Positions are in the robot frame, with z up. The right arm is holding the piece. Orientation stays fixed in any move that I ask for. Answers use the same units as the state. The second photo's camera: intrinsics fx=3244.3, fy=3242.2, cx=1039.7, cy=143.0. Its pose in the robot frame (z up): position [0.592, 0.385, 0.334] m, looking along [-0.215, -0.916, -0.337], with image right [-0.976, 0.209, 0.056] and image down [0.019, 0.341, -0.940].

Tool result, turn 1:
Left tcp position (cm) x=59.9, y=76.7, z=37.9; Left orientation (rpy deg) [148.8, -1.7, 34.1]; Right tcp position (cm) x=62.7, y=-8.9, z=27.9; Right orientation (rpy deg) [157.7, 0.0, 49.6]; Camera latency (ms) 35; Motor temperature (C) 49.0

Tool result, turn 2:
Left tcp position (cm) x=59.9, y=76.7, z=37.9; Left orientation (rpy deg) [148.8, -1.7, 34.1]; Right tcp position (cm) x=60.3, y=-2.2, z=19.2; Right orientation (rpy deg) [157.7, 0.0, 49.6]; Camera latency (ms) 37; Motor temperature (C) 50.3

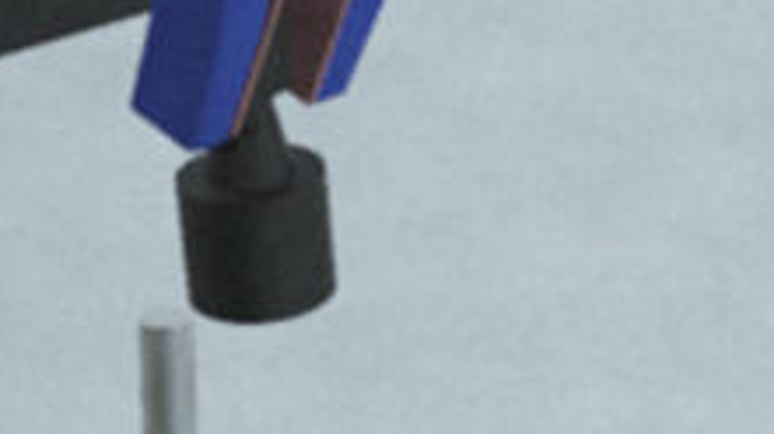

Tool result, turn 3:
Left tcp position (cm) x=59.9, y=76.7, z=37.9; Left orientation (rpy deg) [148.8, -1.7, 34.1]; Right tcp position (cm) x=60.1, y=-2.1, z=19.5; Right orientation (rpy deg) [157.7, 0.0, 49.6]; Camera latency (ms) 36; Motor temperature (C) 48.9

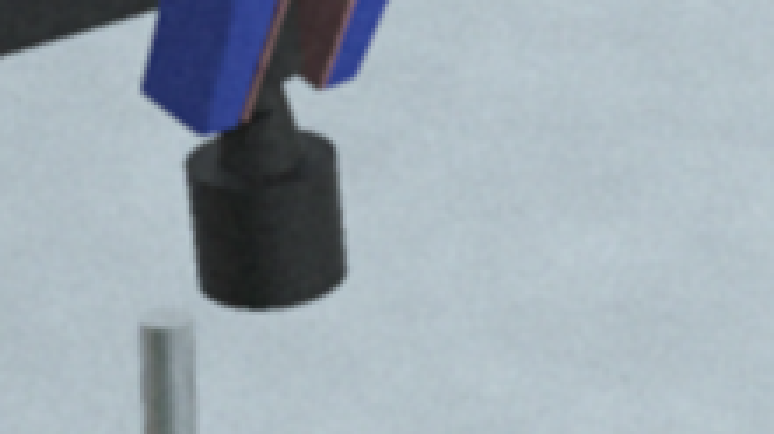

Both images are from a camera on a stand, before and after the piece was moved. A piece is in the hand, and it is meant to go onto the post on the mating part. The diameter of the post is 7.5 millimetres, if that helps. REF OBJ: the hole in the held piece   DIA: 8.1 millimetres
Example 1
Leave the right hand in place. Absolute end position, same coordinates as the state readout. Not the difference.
x=60.1, y=-2.1, z=19.5

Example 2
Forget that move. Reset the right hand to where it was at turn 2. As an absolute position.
x=60.3, y=-2.2, z=19.2
